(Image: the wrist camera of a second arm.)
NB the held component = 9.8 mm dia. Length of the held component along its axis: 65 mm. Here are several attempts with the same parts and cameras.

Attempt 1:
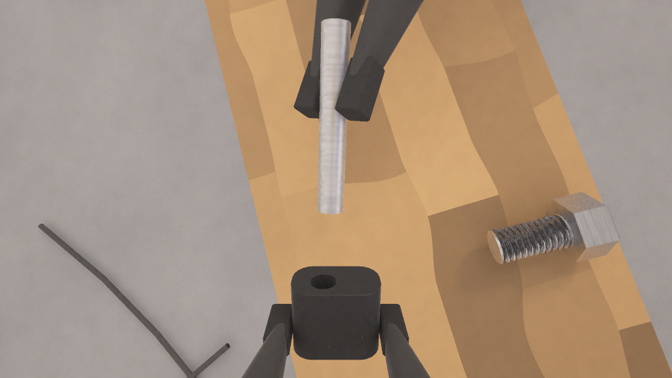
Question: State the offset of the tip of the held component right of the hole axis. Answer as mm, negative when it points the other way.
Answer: 2.9

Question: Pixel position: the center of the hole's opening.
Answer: (323, 281)

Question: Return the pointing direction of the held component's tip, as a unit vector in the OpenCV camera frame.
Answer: [-0.03, 0.97, 0.24]

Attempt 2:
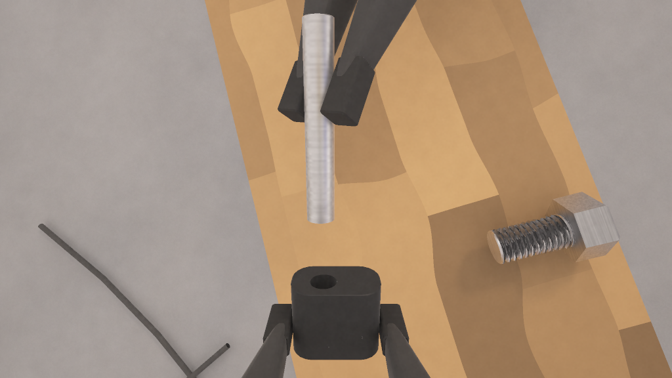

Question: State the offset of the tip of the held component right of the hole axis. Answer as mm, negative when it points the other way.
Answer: -0.7

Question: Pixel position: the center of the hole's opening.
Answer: (323, 281)

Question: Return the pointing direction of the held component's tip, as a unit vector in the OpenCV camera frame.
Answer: [0.00, 0.96, 0.28]

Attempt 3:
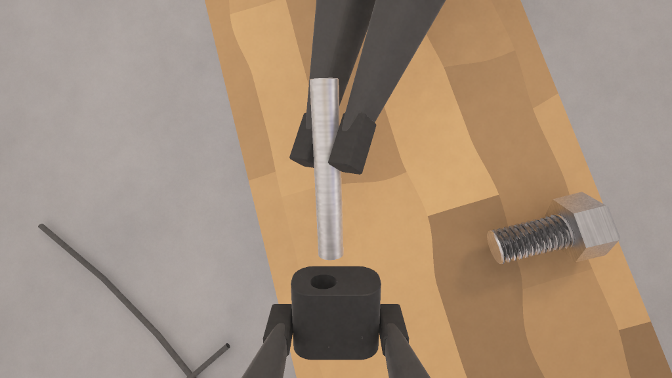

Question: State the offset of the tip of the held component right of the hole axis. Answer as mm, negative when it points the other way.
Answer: 3.0

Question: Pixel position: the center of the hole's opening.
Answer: (323, 281)

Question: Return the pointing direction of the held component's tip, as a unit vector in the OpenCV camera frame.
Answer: [0.03, 0.96, 0.26]
